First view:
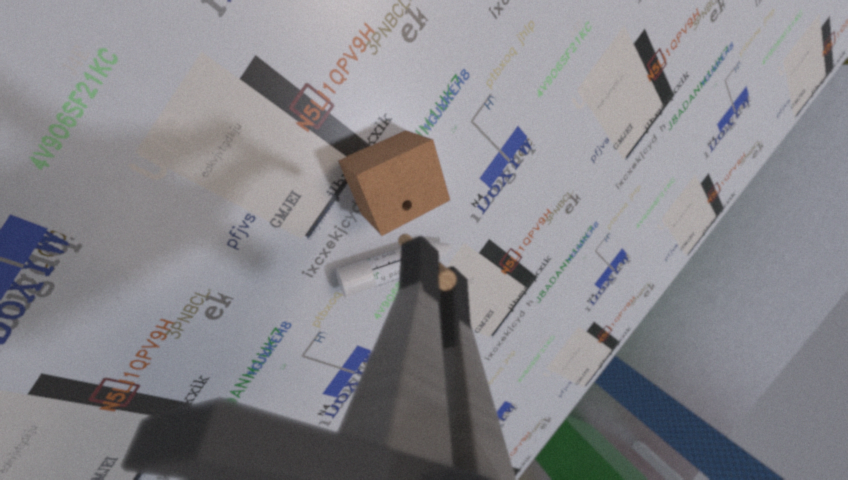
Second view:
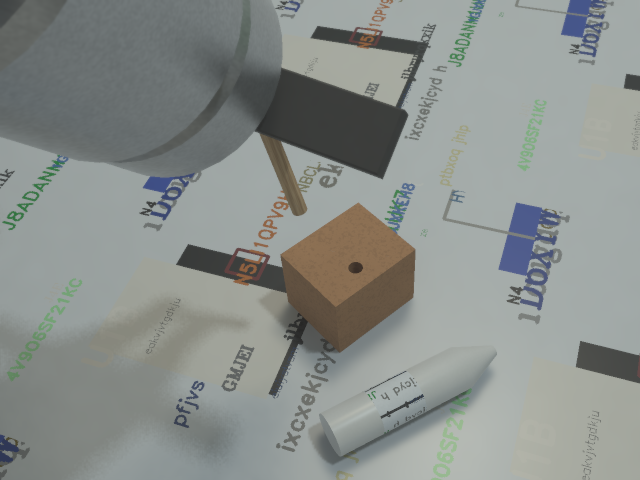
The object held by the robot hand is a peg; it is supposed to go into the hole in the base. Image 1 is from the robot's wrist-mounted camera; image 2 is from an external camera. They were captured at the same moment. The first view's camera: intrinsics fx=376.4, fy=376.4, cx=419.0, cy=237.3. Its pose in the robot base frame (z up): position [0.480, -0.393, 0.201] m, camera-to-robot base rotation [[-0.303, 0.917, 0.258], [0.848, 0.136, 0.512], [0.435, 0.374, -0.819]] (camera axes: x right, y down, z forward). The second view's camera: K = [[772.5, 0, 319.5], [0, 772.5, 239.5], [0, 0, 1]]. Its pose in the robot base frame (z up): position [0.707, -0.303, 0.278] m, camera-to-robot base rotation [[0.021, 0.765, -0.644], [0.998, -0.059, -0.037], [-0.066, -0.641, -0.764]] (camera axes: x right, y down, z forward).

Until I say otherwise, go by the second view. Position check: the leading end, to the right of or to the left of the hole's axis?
left
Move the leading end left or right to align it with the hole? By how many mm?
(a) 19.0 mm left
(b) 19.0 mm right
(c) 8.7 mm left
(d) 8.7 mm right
b
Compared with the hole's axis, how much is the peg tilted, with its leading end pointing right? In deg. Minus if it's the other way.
12
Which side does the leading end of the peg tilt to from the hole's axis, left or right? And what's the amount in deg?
right, 12 degrees
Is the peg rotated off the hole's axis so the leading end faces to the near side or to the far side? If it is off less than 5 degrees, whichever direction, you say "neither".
near side
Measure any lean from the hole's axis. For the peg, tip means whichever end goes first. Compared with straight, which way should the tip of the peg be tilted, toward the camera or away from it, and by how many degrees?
Away from the camera, 7°
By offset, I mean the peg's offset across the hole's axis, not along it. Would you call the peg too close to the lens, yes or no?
Yes
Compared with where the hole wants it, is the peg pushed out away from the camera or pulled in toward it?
Pulled in
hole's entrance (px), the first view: (407, 205)
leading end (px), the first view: (404, 240)
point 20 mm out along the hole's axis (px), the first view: (424, 218)
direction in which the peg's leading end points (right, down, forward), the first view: [-0.28, -0.23, 0.93]
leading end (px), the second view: (299, 210)
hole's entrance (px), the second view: (355, 267)
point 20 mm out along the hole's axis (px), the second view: (353, 235)
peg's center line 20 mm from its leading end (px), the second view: (282, 167)
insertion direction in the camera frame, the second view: [0.07, 0.64, 0.76]
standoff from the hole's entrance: 41.5 mm
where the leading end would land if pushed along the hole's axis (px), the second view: (308, 280)
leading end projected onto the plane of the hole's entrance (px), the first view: (370, 208)
